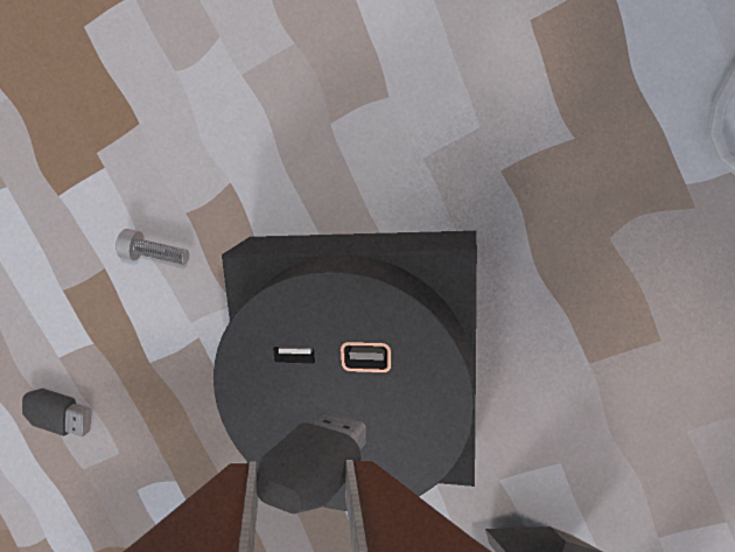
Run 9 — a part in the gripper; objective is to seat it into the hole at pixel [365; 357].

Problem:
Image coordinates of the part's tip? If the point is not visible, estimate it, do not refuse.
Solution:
(344, 428)

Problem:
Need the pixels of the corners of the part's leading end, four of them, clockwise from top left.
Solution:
(323, 411), (366, 422), (366, 446), (323, 434)

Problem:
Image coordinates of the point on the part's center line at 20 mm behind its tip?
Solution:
(303, 470)

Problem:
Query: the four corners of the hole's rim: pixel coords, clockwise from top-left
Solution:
(343, 344), (387, 346), (388, 369), (344, 368)

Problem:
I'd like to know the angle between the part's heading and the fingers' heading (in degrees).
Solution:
32

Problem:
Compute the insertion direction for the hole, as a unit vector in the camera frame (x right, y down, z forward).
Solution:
[0.27, -0.31, 0.91]

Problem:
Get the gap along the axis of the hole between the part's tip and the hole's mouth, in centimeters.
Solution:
2.69

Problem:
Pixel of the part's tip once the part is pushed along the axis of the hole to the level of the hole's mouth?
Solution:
(362, 381)

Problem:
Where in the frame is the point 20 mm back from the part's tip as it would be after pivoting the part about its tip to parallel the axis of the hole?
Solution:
(326, 474)

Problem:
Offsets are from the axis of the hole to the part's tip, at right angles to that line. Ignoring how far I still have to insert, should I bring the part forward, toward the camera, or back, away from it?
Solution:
I should bring it forward.

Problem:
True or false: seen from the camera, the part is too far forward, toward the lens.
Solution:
False

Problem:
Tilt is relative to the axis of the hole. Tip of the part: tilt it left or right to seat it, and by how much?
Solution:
Left by 15°

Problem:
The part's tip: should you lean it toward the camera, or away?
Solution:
away

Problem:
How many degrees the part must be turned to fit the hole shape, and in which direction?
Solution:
4° counterclockwise

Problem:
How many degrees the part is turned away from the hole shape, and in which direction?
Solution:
4° clockwise
